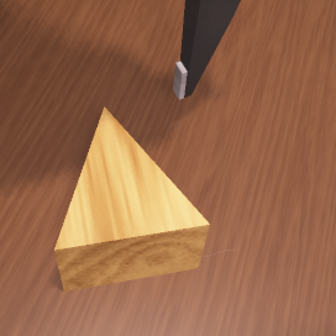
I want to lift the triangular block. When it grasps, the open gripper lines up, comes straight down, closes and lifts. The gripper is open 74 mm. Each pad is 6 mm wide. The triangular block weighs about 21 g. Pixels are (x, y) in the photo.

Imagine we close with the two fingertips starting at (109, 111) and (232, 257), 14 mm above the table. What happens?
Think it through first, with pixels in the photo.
Way in: clear.
Between the pads: nothing. They close 3 mm to the side of it.
Answer: The fingers miss it, and close on air.
